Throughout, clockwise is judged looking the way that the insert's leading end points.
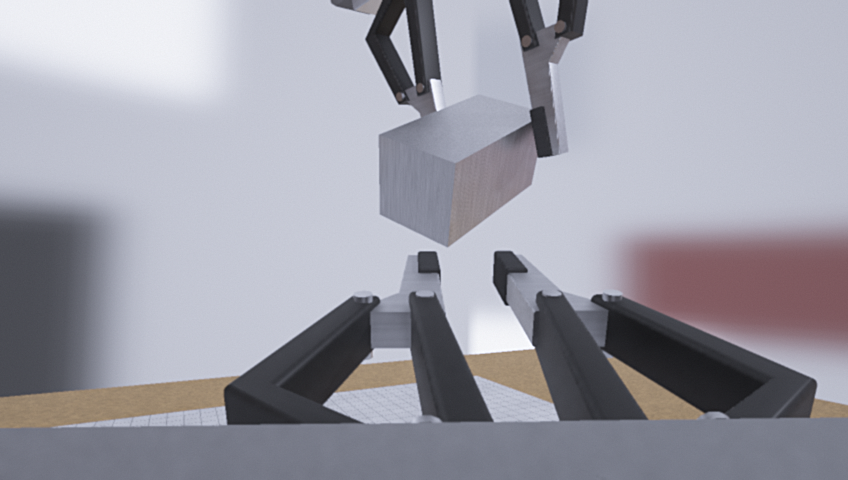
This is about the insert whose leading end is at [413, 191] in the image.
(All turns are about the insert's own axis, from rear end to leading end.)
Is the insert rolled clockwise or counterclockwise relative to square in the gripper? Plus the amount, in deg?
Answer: 30° counterclockwise
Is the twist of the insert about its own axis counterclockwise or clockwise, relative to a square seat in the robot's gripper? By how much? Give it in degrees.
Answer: 30° counterclockwise
